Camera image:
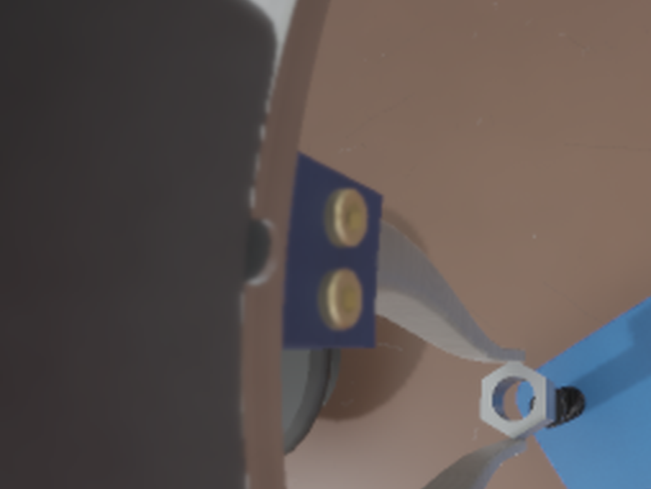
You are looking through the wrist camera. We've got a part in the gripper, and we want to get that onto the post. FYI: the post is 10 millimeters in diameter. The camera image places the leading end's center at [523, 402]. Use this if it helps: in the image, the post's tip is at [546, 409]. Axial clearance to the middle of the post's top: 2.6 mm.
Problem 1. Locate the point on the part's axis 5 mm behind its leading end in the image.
[517, 400]
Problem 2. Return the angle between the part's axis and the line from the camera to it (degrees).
18
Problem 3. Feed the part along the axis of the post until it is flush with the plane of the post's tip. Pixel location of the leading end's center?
[526, 402]
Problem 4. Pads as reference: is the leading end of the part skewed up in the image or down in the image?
down
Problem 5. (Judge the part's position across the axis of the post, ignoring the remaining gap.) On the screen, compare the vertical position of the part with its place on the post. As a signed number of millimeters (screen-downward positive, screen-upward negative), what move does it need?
+2.9 mm
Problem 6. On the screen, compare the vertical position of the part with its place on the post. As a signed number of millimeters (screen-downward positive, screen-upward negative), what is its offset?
-2.9 mm
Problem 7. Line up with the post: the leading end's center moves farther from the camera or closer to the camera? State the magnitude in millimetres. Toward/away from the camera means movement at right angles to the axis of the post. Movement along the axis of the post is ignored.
4.7 mm closer
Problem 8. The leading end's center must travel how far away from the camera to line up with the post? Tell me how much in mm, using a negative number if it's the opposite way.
-4.7
